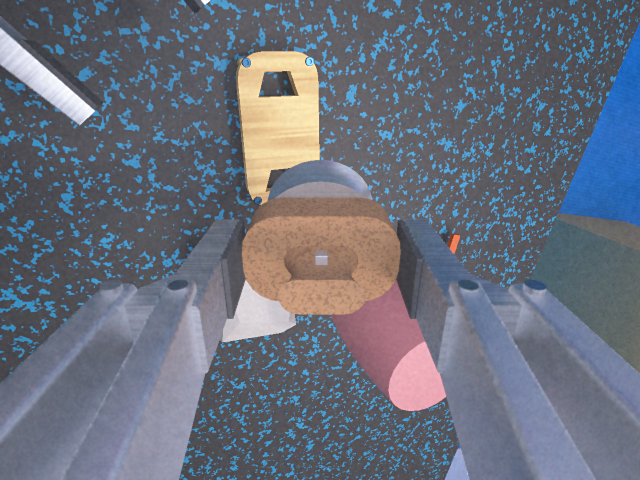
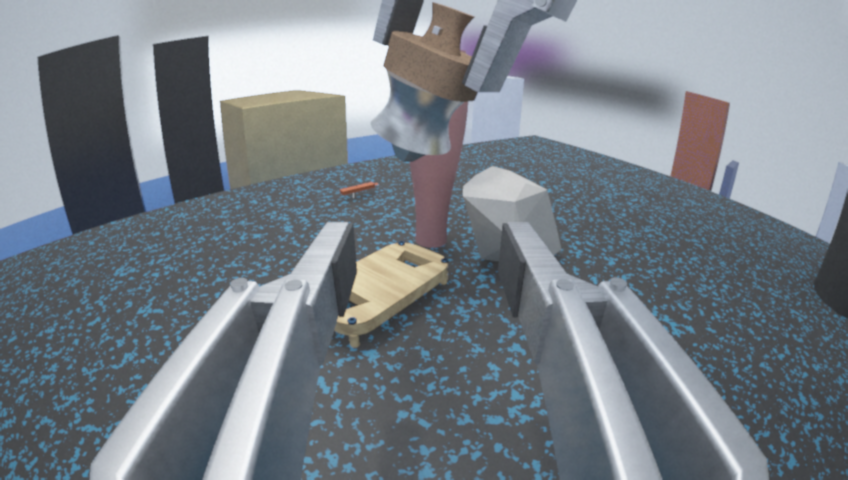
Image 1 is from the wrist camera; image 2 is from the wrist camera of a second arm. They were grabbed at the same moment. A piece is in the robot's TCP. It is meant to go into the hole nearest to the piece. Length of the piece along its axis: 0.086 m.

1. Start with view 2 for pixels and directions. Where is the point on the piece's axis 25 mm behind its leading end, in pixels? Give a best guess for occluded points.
(415, 118)
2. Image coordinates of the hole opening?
(412, 259)
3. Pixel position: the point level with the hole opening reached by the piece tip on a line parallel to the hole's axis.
(402, 265)
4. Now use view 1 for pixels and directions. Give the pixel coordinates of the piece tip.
(319, 196)
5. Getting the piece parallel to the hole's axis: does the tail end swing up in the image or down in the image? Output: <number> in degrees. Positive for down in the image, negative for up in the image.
-2
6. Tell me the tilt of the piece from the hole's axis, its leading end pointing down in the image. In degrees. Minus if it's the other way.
-2
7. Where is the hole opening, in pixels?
(283, 179)
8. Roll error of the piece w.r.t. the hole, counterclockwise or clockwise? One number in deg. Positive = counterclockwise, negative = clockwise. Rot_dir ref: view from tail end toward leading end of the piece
-1
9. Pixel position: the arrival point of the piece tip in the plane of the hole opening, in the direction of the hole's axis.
(282, 165)
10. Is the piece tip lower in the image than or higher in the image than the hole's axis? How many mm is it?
9.3 mm higher
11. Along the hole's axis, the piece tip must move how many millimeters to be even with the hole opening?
69.5 mm
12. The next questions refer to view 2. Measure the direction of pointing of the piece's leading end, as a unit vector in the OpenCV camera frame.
[-0.30, 0.74, 0.60]
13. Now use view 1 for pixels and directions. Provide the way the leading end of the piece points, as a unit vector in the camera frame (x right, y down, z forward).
[0.00, -0.42, 0.91]
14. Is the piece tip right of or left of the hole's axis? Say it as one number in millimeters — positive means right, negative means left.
-0.3
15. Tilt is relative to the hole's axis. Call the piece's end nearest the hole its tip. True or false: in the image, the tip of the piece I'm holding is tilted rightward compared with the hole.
True
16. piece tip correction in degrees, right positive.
-20
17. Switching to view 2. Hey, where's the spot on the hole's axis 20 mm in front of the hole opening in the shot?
(412, 232)
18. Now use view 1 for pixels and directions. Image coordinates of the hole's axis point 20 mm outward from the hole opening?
(292, 187)
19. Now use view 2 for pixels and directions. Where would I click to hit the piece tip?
(402, 158)
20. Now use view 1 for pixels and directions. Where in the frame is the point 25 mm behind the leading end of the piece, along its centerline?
(320, 215)
